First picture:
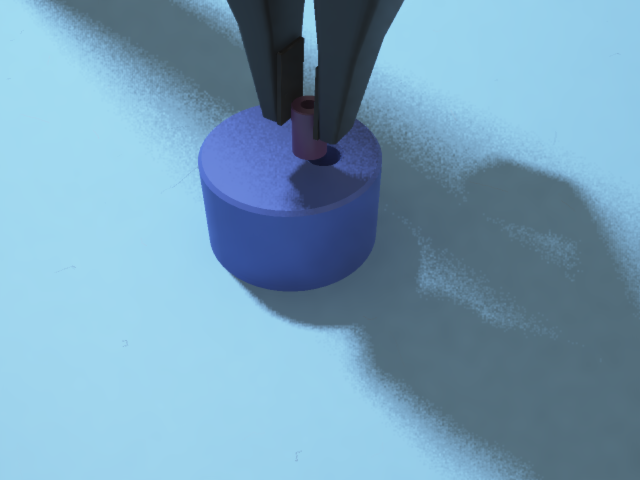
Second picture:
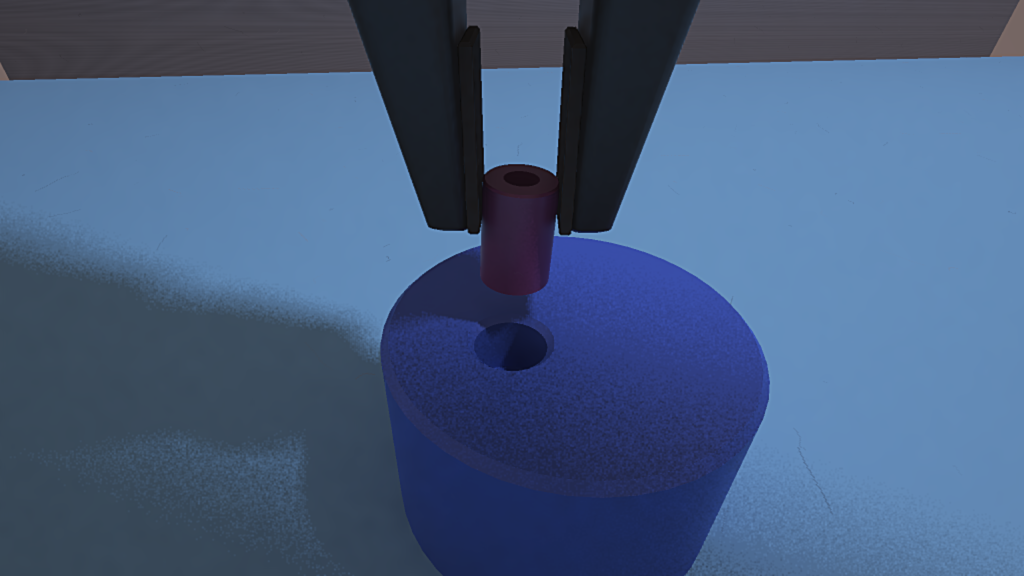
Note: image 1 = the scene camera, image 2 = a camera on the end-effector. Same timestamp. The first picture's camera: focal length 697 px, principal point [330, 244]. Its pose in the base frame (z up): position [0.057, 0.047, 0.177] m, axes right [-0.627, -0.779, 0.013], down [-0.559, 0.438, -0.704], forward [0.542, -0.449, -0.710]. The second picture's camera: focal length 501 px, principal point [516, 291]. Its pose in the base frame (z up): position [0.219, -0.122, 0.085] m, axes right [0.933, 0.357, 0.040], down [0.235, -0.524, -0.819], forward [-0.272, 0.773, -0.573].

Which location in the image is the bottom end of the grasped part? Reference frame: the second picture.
[514, 274]
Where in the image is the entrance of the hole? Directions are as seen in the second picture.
[510, 340]
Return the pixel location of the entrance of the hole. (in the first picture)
[323, 153]
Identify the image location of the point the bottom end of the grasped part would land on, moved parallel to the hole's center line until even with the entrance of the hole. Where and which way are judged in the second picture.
[513, 308]
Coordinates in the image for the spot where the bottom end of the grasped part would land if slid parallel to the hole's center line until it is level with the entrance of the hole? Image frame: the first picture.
[309, 166]
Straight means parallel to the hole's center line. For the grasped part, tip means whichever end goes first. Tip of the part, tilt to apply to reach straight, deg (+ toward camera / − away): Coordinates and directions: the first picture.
-2°
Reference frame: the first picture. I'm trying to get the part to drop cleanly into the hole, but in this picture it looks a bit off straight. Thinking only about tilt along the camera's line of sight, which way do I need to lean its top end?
Toward the camera
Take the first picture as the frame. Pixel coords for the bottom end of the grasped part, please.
[309, 149]
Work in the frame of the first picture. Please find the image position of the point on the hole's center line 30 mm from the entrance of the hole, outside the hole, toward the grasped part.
[324, 72]
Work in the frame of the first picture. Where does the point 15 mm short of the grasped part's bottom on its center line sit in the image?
[309, 108]
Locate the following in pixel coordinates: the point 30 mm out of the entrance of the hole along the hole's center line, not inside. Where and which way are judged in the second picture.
[519, 147]
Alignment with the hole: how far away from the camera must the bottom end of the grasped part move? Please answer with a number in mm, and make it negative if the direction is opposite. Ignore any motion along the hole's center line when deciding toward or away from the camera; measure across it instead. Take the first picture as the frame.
+7
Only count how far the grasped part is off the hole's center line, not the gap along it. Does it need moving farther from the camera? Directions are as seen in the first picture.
Yes.
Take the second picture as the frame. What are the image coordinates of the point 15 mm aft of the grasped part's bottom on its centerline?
[521, 187]
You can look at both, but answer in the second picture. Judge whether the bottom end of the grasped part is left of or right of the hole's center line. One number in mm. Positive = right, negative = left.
0
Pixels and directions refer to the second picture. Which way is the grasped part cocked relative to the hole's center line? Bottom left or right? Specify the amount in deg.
left, 1°
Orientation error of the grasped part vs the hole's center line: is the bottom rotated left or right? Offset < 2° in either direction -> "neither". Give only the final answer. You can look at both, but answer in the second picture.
neither
